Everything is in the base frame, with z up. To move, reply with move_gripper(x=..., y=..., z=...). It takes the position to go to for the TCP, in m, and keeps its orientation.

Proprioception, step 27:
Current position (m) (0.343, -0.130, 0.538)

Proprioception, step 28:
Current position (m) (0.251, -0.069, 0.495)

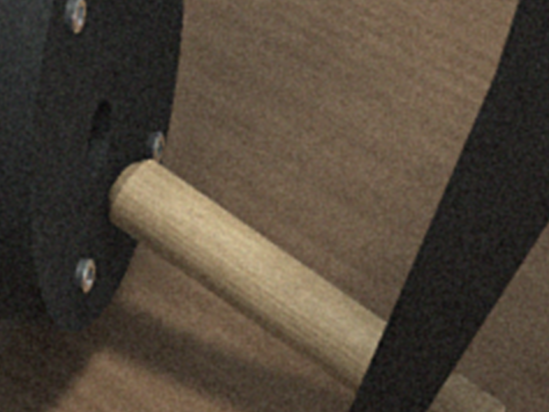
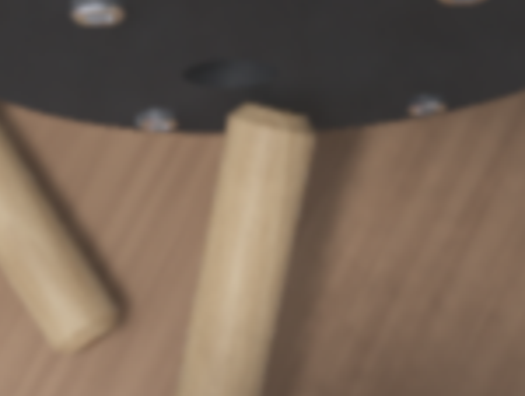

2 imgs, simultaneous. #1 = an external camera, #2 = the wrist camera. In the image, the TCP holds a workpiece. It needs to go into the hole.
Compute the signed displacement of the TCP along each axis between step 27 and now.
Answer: (-0.092, 0.061, -0.043)
